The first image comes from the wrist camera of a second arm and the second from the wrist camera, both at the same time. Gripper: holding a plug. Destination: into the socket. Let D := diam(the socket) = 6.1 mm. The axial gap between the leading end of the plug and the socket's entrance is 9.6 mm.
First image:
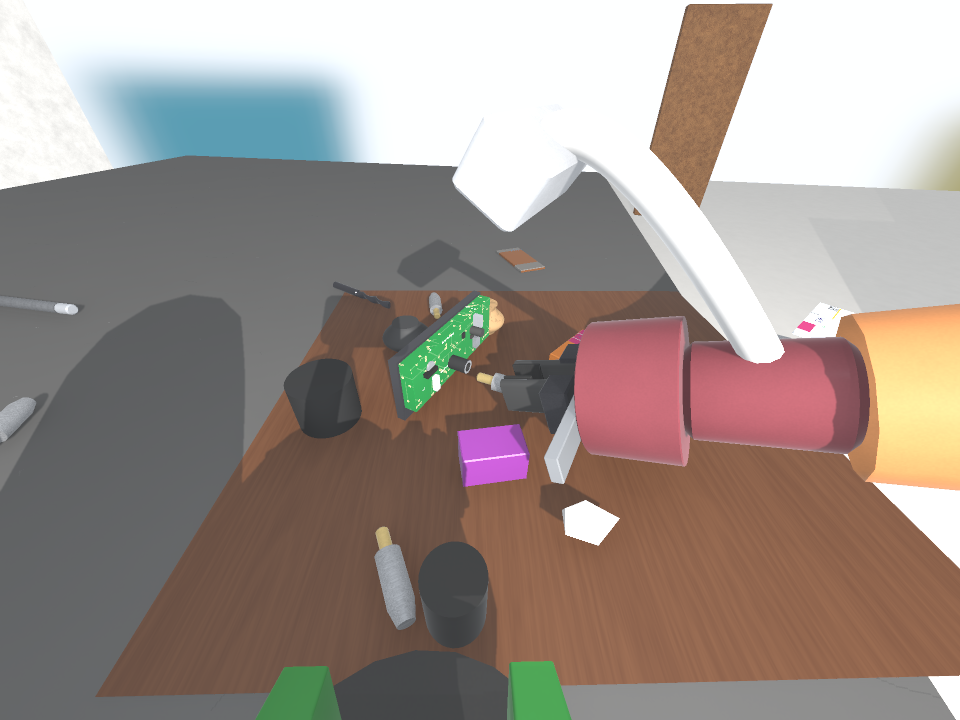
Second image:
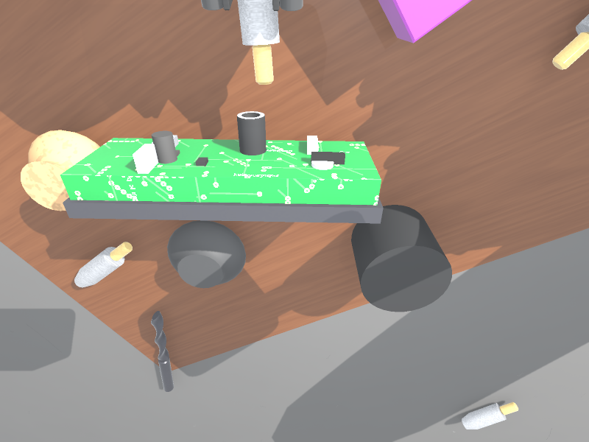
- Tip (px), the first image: (477, 376)
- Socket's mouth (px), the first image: (468, 366)
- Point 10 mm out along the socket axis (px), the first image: (482, 371)
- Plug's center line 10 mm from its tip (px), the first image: (492, 380)
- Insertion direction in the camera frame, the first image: [-0.88, -0.29, 0.37]
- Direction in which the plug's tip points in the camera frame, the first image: [-0.91, -0.26, 0.33]
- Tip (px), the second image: (265, 83)
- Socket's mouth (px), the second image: (250, 115)
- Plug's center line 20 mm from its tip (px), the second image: (257, 6)
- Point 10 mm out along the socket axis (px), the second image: (248, 82)
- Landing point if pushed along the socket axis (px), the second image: (266, 115)
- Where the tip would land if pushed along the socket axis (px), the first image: (464, 371)
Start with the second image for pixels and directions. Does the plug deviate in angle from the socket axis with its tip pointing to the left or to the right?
Right
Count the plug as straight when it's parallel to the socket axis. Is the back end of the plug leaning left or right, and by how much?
Left, 3°
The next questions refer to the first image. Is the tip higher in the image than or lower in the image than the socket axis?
Lower
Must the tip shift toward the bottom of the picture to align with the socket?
No
